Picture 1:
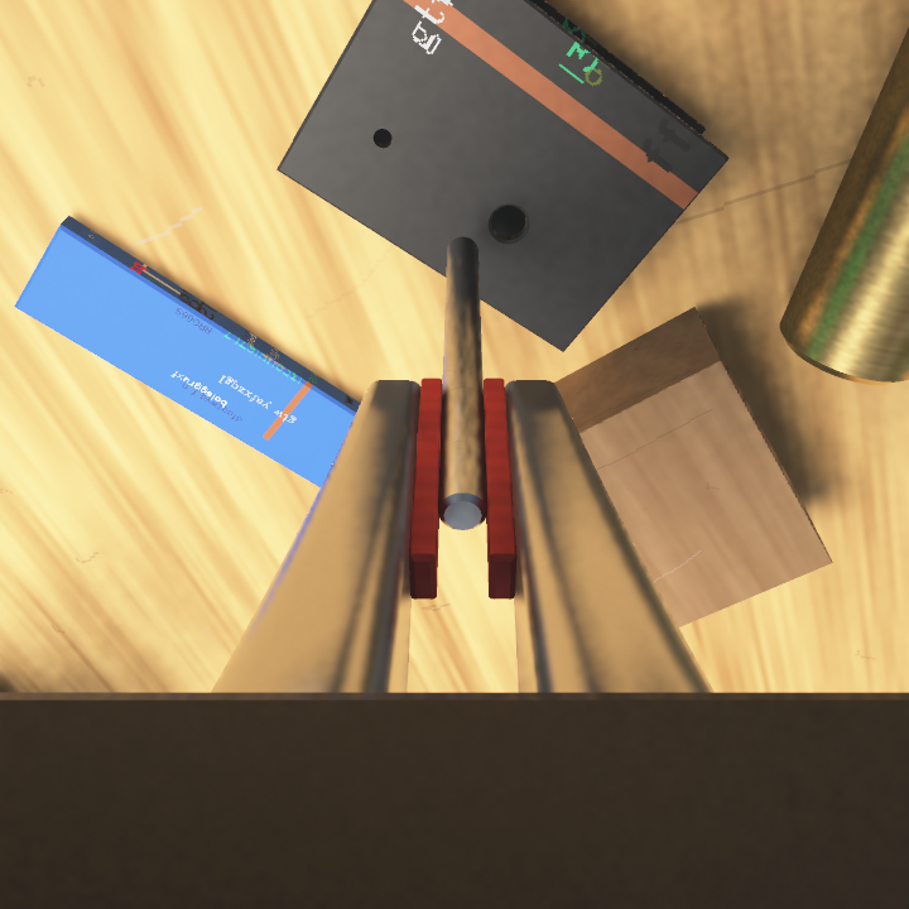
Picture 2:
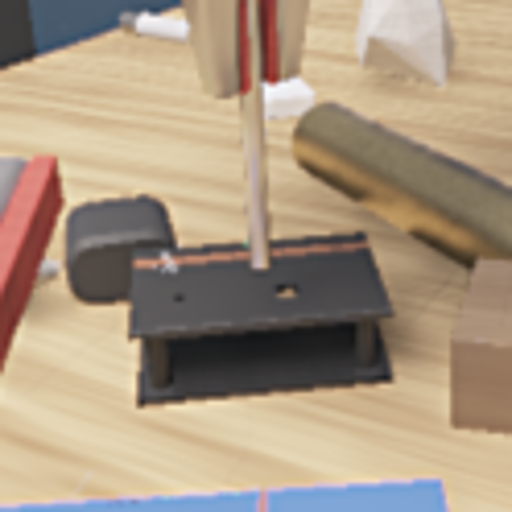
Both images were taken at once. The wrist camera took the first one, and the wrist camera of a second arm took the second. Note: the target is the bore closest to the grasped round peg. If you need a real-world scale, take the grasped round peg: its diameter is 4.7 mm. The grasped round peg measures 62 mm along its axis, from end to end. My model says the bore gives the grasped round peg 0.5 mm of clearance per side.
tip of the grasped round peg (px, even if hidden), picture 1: (462, 250)
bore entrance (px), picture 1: (509, 224)
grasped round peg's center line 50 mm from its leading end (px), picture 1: (462, 443)
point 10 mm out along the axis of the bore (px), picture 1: (511, 248)
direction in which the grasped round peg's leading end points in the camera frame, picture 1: [0.00, -0.59, 0.81]
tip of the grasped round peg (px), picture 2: (261, 266)
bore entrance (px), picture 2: (287, 288)
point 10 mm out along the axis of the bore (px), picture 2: (284, 248)
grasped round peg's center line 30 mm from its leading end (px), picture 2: (253, 133)
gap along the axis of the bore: 8.4 mm
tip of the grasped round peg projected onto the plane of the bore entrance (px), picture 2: (263, 301)
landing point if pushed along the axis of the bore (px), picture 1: (462, 229)
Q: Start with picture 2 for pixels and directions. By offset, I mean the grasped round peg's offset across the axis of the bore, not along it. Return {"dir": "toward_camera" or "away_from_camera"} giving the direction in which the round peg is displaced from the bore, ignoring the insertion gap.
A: {"dir": "toward_camera"}
